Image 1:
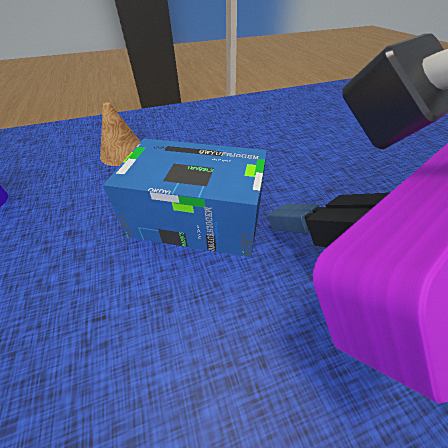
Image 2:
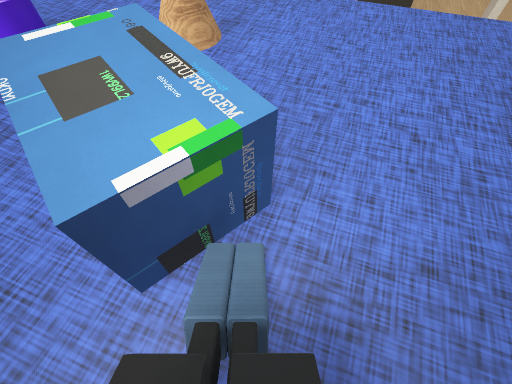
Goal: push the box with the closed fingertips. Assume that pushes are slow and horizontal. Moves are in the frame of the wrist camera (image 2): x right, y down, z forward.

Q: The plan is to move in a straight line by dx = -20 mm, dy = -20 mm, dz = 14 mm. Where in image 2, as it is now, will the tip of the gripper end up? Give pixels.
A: (191, 205)

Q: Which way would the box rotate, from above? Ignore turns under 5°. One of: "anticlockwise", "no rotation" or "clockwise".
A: no rotation

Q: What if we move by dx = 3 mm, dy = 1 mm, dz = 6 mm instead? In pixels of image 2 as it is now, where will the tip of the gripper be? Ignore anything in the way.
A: (244, 257)

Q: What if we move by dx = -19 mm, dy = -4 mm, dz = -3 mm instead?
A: (182, 249)
